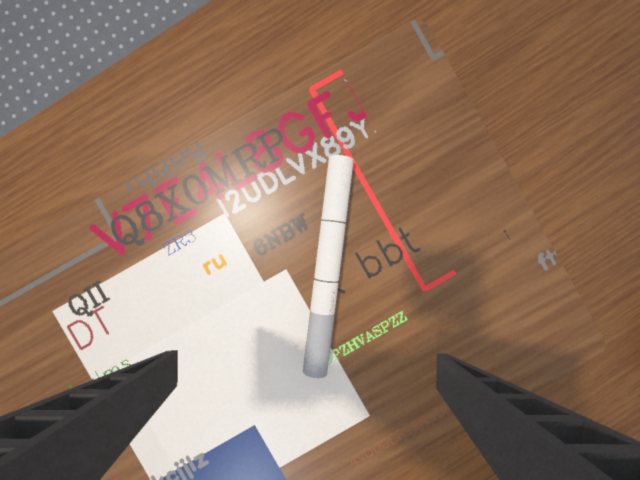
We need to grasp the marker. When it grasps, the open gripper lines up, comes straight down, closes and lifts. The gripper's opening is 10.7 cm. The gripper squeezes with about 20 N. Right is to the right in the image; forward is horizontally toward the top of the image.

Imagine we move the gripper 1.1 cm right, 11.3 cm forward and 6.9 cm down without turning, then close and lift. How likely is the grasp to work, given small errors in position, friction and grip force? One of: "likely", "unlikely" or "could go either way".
could go either way

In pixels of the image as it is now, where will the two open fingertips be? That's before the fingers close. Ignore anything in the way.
(242, 144) and (411, 147)

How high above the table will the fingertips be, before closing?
1.3 cm

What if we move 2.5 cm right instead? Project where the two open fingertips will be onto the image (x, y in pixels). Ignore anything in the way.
(237, 367) and (495, 370)

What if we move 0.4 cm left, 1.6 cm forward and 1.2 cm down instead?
(179, 321) and (417, 324)
